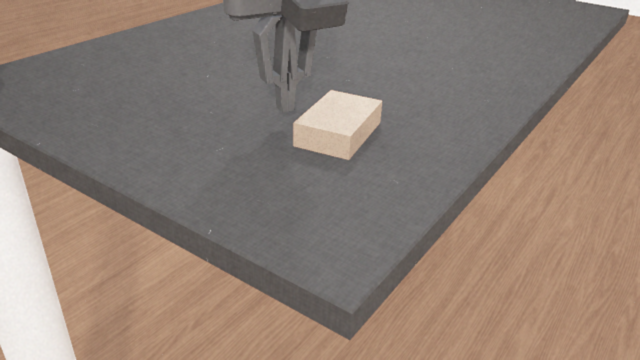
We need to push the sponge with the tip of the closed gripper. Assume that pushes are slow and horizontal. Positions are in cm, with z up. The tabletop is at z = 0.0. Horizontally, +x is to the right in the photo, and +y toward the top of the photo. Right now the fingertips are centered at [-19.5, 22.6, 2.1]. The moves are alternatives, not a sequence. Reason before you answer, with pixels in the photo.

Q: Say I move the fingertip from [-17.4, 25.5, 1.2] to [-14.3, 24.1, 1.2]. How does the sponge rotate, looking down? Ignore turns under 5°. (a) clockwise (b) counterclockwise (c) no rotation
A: Center of mass: [339, 122]
Path: [305, 105] to [332, 111]
Looking along the push, its line passes 2.4 cm left of the center of mass.
Pushing on the left turns it clockwise.
Answer: a

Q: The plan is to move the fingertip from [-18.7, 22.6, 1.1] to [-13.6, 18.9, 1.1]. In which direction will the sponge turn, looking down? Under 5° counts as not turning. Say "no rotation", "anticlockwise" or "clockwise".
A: Center of mass: [339, 122]
Path: [292, 117] to [340, 134]
Looking along the push, its line passes 1.8 cm right of the center of mass.
Pushing on the right turns it counterclockwise.
Answer: anticlockwise

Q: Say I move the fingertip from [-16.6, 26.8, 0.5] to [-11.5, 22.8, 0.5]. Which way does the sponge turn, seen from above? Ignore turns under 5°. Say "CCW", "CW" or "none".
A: Center of mass: [339, 122]
Path: [312, 106] to [358, 123]
Looking along the push, its line passes 2.7 cm left of the center of mass.
Pushing on the left turns it clockwise.
Answer: CW

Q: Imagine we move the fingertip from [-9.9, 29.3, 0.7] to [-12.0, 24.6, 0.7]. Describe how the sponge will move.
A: Center of mass: [339, 122]
Path: [368, 98] to [353, 114]
Looking along the push, its line passes 0.1 cm left of the center of mass.
That leaves almost no lever to turn it.
Answer: It slides along with almost no turn.

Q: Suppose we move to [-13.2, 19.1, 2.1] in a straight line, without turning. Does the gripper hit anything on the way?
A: Path of the gripper's tip: [285, 108] to [345, 124]
Height above the table: 2.1 cm to 2.1 cm
After 1.9 cm, a finger hits the sponge at [309, 109].
Answer: Yes
